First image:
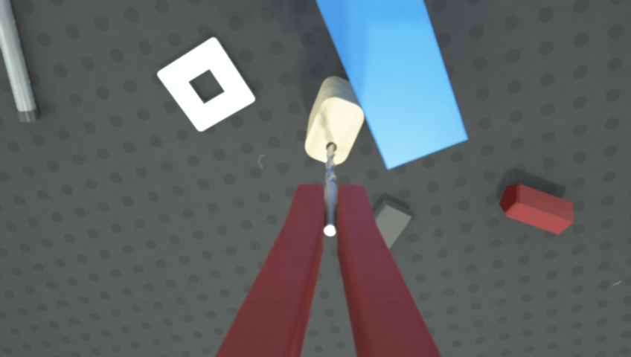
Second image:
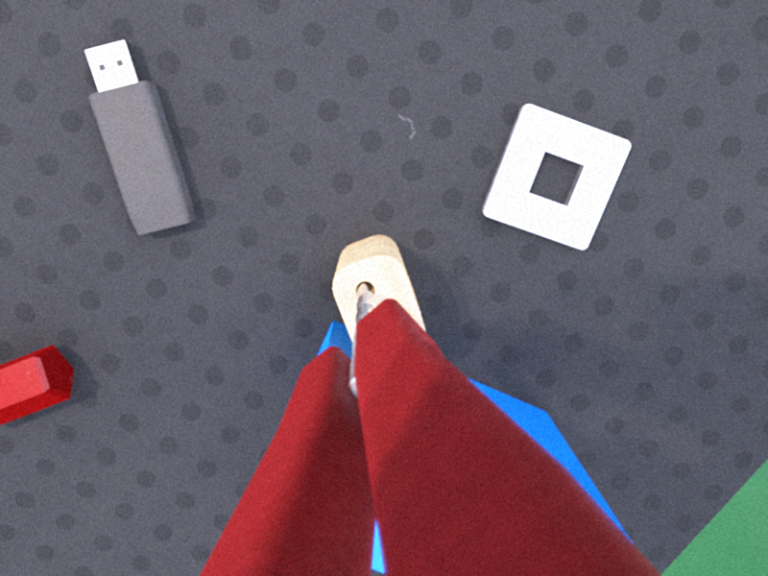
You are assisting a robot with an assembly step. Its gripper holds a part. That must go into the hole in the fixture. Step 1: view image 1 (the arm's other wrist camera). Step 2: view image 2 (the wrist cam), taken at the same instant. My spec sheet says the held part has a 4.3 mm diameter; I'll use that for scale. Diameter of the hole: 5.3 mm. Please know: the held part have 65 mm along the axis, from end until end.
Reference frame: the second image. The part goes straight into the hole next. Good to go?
Yes. It's lined up and straight, so guide it straight in.
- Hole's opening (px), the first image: [331, 147]
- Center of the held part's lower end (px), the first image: [331, 148]
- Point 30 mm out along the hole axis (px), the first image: [330, 178]
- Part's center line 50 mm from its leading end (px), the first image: [330, 206]
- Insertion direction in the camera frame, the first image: [0.03, -0.45, 0.89]
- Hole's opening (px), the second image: [365, 290]
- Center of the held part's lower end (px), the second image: [365, 291]
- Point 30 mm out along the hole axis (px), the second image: [364, 323]
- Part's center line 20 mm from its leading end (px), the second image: [364, 312]
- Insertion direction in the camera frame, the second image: [-0.02, -0.24, 0.97]
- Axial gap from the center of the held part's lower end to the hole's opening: 1.0 mm
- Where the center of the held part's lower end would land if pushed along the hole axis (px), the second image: [365, 290]
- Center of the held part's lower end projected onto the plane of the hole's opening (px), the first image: [331, 147]
